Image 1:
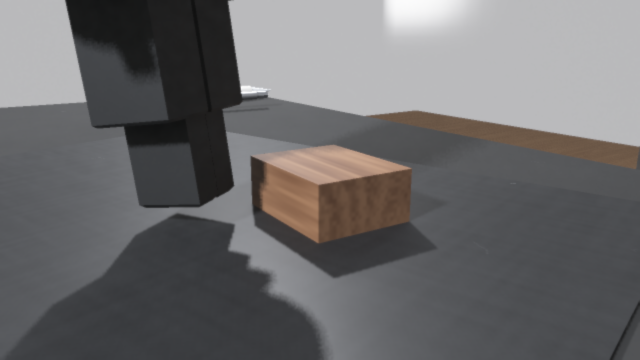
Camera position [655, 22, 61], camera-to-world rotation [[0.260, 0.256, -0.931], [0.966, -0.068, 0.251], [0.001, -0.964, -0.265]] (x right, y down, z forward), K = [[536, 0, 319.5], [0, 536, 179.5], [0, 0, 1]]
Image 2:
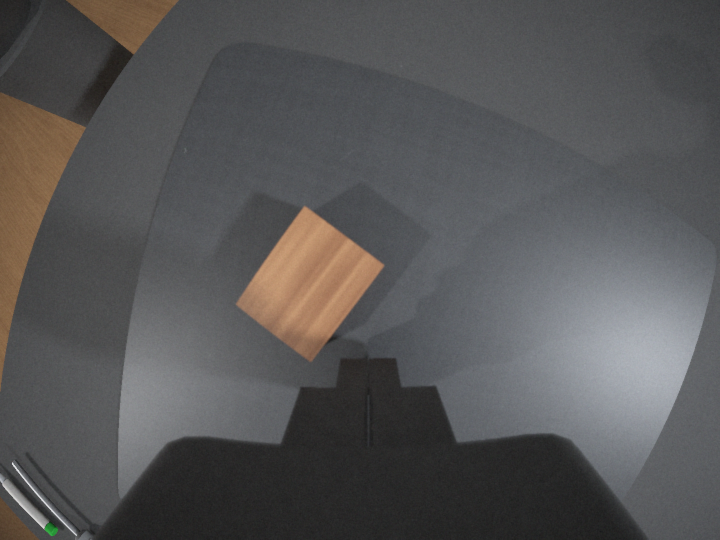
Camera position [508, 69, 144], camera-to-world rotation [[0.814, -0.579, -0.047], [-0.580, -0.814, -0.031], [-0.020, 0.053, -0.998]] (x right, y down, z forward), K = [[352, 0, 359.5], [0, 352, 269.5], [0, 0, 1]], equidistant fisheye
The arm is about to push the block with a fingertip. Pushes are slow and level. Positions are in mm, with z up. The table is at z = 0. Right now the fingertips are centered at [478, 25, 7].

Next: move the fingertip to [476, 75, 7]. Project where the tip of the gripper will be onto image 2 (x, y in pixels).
[292, 285]

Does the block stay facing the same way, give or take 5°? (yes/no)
no
